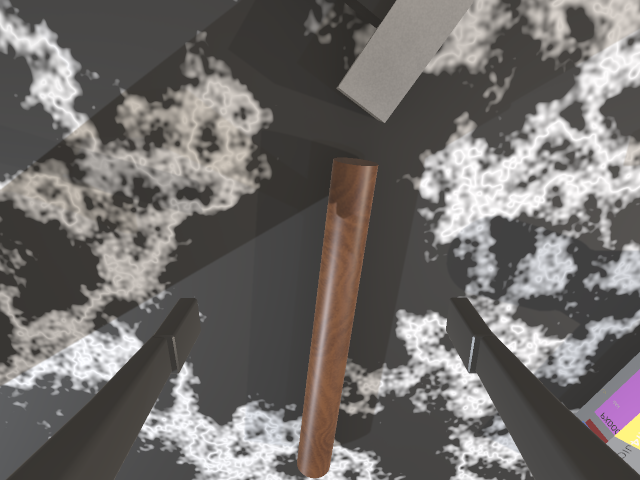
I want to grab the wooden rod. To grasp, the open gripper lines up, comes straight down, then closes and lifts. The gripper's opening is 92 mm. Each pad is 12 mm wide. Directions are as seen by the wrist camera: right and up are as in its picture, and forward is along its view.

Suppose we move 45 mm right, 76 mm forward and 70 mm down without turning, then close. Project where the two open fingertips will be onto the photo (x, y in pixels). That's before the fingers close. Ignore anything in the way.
(319, 412) and (482, 412)

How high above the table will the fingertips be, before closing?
6 mm

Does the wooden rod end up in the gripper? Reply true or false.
false

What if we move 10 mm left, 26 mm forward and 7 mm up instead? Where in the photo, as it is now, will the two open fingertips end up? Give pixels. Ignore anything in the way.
(194, 288) and (403, 287)

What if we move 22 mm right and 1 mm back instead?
(257, 315) and (507, 315)
